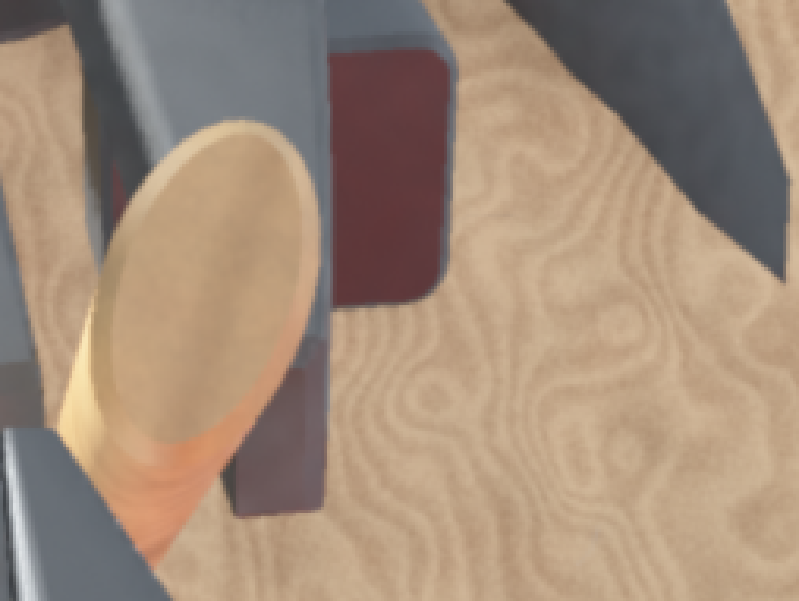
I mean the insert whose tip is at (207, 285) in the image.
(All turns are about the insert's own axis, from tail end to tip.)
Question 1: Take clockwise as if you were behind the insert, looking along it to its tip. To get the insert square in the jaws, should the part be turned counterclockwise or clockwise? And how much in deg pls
Clockwise, 25.0°

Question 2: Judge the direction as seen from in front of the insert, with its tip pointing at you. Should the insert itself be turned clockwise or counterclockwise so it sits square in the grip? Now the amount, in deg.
Counterclockwise, 25.0°

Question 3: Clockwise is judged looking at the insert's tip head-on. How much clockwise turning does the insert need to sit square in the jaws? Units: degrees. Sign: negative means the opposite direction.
-25.0

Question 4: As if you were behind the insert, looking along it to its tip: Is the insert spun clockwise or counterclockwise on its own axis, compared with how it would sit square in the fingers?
Counterclockwise
